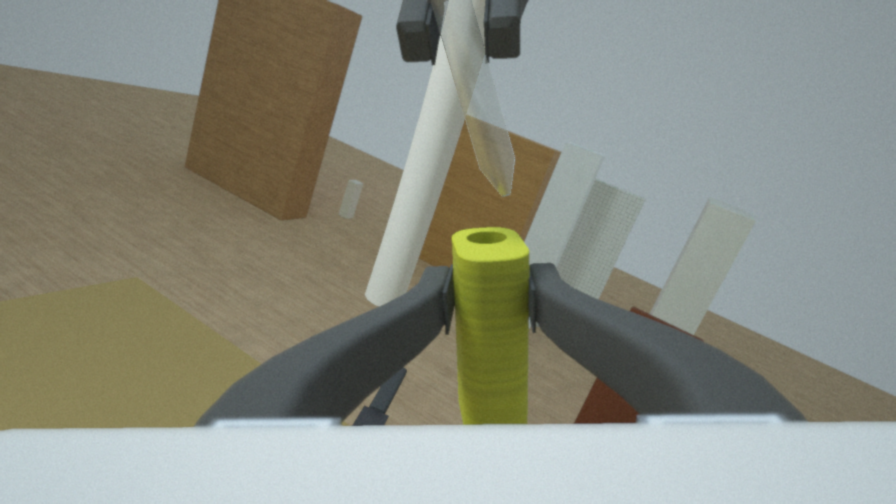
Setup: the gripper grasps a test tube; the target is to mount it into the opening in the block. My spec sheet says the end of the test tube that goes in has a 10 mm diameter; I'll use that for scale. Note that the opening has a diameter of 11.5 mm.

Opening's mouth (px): [486, 237]
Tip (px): [506, 195]
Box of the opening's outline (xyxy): [466, 231, 506, 244]
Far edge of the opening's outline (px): [486, 231]
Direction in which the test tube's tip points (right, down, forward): [0.29, 0.93, 0.22]
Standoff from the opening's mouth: 12 mm
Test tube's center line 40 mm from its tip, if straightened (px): [505, 38]
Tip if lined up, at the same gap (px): [485, 195]
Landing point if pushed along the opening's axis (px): [506, 237]
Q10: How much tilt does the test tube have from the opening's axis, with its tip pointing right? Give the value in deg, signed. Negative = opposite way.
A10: 15.3
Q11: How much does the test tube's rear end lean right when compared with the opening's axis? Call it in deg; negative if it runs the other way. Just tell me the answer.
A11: -15.3
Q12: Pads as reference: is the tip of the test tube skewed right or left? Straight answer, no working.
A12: Right
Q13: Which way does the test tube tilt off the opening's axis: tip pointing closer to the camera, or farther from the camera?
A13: Closer
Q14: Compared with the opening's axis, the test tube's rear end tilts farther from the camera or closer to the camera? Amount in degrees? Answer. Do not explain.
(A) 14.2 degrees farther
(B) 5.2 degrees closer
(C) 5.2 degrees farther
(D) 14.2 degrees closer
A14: C
